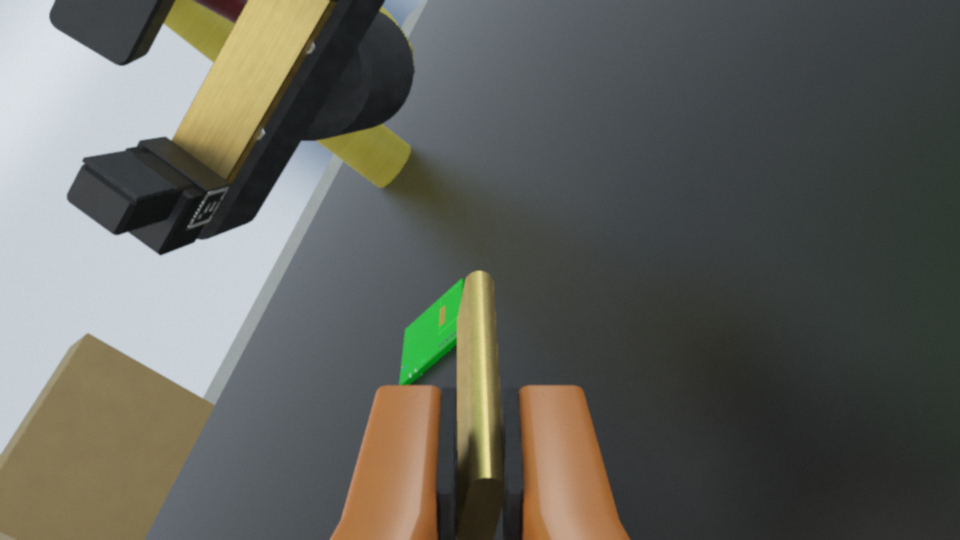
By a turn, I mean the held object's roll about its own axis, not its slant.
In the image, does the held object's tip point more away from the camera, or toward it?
away
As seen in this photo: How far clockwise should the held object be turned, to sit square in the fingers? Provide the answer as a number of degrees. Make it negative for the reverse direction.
-10
